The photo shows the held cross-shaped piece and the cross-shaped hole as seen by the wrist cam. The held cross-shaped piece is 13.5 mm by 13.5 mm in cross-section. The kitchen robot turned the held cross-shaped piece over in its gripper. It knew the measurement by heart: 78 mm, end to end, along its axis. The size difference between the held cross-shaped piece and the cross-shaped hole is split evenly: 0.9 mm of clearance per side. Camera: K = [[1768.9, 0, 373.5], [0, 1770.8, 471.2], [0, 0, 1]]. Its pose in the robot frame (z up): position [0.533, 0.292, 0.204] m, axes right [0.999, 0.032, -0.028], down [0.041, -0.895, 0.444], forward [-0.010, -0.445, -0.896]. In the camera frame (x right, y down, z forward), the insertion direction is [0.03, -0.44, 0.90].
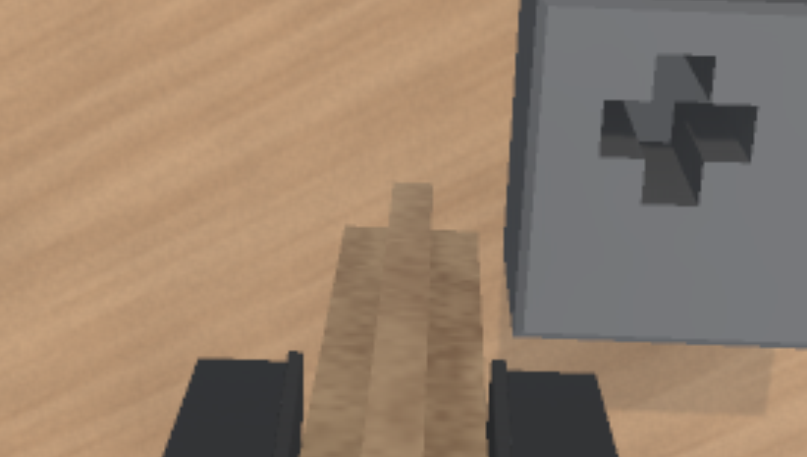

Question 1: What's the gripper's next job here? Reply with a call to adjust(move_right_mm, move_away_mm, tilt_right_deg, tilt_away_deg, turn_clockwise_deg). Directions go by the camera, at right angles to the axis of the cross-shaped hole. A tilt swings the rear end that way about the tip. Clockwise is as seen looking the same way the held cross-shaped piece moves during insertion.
adjust(28.5, -5.0, 0, 2, 0)
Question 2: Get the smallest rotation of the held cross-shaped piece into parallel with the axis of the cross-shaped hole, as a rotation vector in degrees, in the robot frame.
[2, 1, 0]
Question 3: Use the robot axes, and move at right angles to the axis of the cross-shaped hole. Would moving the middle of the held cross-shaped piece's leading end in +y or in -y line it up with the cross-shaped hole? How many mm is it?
+y, 12.0 mm
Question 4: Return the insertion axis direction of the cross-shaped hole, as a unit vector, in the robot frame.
[0.00, 0.00, -1.00]
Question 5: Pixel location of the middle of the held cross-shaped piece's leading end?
(410, 247)
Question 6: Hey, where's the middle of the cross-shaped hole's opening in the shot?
(677, 131)
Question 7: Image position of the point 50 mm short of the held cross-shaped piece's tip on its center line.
(396, 441)
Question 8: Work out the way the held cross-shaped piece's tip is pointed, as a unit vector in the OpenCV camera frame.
[0.04, -0.41, 0.91]
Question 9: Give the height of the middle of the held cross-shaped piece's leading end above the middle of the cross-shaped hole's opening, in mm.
3.8 mm
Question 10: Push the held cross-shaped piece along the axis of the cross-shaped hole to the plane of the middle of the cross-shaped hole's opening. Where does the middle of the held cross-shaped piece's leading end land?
(410, 235)
